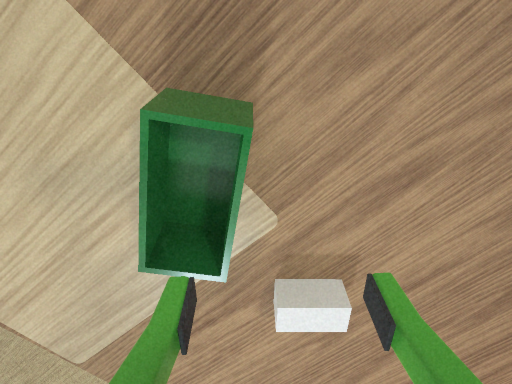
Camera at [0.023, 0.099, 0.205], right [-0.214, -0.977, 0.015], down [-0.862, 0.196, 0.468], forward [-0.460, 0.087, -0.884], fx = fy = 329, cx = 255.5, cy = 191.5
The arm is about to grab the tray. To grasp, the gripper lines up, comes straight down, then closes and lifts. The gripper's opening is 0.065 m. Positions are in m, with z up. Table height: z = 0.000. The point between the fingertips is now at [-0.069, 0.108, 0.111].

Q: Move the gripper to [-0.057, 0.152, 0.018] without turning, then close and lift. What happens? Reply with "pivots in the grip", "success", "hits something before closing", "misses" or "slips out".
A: success

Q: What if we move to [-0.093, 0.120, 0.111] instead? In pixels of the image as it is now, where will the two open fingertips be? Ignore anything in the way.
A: [186, 334] and [340, 331]

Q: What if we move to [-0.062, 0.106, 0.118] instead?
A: [194, 290] and [377, 286]
